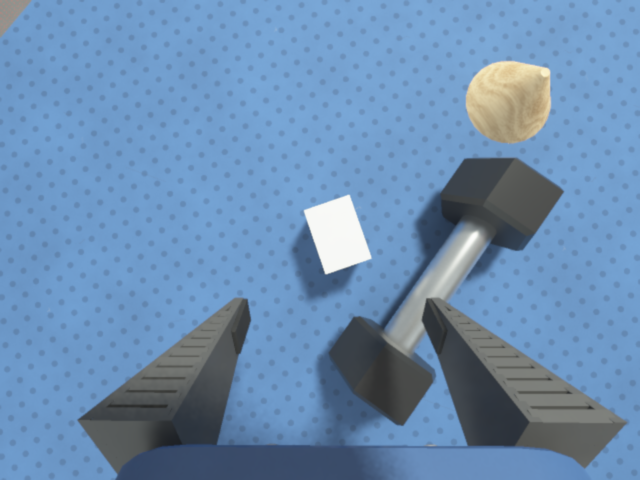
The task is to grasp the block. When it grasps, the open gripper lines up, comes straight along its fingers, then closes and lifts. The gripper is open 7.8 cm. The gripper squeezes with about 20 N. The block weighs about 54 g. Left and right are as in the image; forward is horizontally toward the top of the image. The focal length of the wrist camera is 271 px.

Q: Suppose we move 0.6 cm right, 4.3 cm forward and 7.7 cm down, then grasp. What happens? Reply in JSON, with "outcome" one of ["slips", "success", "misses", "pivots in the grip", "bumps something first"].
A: {"outcome": "success"}

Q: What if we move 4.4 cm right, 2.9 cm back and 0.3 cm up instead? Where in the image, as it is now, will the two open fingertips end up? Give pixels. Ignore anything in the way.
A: (347, 378) and (527, 378)

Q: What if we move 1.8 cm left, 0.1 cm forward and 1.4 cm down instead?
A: (222, 300) and (377, 300)

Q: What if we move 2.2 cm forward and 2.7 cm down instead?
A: (263, 258) and (404, 258)

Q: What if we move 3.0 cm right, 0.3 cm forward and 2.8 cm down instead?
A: (316, 292) and (458, 292)
